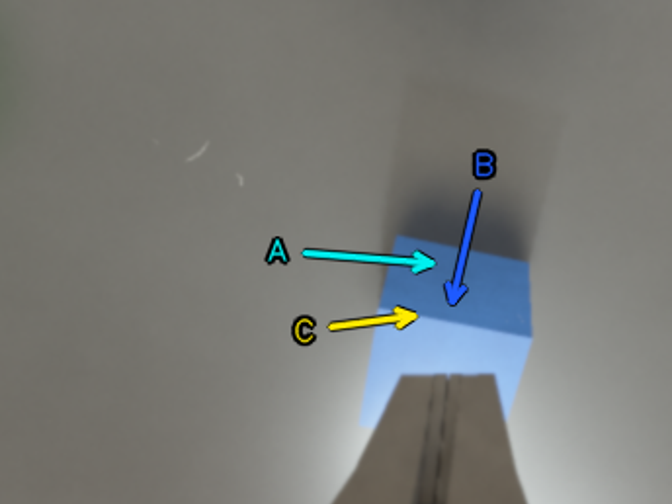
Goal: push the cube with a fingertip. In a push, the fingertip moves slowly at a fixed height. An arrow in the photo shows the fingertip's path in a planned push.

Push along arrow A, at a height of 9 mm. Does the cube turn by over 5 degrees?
Yes
